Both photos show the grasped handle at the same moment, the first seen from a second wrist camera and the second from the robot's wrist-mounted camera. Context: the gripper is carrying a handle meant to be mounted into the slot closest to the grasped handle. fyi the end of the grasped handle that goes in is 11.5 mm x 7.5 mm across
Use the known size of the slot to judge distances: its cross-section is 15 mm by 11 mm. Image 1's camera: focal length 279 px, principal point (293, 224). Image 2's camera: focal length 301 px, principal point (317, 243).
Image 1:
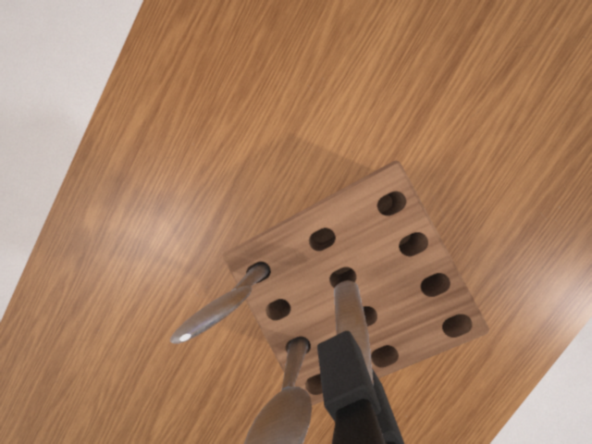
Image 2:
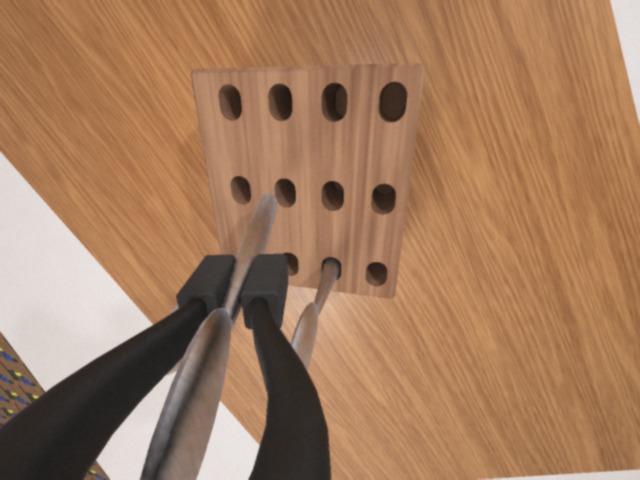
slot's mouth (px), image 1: (342, 278)
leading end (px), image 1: (345, 285)
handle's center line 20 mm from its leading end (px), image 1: (348, 310)
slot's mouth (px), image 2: (285, 193)
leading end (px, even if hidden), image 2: (269, 202)
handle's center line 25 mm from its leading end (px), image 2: (259, 228)
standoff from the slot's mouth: 18.5 mm
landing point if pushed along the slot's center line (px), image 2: (283, 190)
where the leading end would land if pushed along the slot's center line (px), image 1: (344, 275)

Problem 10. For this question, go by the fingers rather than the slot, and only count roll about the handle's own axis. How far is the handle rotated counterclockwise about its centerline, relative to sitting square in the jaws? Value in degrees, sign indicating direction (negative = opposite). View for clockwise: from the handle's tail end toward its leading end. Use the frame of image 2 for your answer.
-8.4

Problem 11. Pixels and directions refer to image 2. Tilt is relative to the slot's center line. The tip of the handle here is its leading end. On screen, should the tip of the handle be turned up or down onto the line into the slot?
down

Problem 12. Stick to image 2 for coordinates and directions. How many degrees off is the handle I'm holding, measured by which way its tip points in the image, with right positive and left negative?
-12.7°

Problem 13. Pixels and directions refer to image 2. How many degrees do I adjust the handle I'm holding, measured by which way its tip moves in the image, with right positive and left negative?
12.7°
